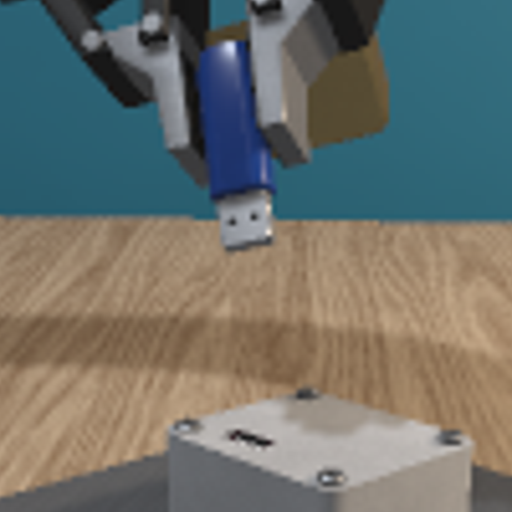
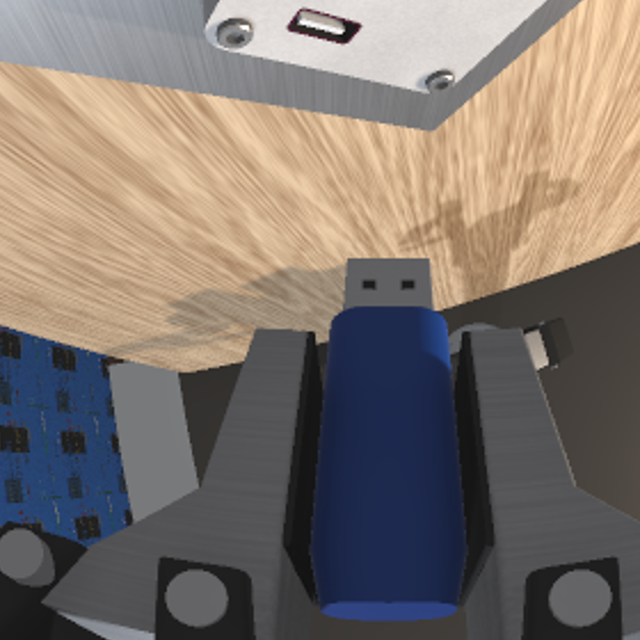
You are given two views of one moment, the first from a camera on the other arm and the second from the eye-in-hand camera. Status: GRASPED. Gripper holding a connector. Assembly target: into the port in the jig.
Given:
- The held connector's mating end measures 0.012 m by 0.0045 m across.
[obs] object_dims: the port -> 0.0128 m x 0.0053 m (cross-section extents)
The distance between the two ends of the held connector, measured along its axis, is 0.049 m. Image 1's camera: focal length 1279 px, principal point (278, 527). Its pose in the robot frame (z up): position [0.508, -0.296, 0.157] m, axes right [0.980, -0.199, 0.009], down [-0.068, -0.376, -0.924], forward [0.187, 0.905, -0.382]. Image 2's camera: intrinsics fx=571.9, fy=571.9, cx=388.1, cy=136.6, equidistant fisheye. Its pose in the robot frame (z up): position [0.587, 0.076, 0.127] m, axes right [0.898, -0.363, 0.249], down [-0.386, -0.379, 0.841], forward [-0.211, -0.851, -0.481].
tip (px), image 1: (249, 245)
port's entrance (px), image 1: (248, 439)
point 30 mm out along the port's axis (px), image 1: (248, 319)
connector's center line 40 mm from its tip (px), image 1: (230, 87)
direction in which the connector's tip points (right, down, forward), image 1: [0.11, 0.98, -0.17]
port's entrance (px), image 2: (324, 26)
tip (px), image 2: (388, 268)
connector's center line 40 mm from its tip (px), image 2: (388, 530)
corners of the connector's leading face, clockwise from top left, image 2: (347, 257), (430, 257), (428, 279), (348, 279)
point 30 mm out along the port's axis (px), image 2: (360, 166)
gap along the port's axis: 47.3 mm
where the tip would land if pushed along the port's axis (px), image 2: (325, 27)
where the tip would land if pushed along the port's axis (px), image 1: (249, 439)
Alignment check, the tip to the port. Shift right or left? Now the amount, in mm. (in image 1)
left, 0.1 mm
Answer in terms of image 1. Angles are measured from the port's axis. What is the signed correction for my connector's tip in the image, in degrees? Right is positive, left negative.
-6°
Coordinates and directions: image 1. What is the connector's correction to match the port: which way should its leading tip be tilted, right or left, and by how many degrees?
Left, 6 degrees
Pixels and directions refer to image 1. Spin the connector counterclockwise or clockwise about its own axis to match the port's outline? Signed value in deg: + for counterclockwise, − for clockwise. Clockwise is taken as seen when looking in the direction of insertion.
-32
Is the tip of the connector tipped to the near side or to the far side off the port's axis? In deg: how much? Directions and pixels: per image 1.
near side, 33°
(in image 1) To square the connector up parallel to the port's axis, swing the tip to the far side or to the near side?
far side
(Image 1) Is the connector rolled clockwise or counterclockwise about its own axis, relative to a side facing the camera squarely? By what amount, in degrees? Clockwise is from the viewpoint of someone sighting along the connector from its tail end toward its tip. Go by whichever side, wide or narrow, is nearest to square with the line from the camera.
Hard to tell from this view: probably between 47° clockwise and 1° clockwise. A closer look or another angle would help.
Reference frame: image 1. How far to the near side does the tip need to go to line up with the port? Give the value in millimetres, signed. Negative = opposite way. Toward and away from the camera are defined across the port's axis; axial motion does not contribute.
-0.2
